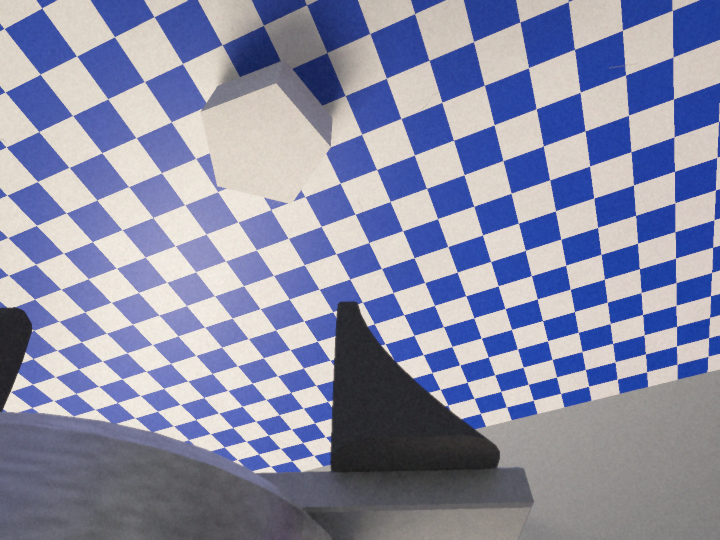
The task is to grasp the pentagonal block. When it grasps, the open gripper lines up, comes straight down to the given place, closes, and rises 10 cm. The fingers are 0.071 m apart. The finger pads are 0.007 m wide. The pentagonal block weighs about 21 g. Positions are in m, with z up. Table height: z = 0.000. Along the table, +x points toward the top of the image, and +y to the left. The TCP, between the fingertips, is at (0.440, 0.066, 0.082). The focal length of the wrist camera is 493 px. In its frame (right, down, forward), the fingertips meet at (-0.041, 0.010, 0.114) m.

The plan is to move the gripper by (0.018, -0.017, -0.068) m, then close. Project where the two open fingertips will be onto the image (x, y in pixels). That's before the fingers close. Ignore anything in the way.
(170, 129) and (394, 126)

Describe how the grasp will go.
It's held firmly, and lifts cleanly.

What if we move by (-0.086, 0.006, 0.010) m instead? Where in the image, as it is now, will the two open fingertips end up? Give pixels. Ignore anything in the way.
(103, 533) and (325, 528)

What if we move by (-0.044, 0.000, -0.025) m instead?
(124, 361) and (342, 357)
